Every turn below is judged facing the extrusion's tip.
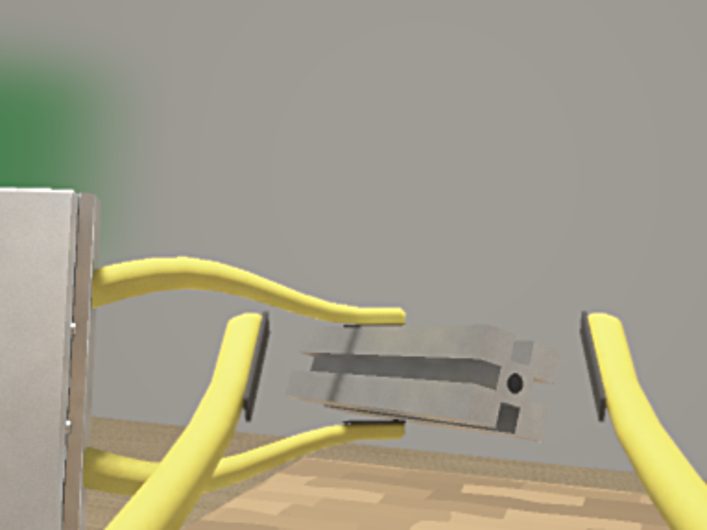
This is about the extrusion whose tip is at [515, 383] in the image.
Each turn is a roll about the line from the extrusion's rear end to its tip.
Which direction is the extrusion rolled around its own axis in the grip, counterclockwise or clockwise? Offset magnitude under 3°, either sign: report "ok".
Clockwise
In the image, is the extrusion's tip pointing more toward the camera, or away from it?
Toward
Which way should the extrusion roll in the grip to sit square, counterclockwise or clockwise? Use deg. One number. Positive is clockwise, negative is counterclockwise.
-16
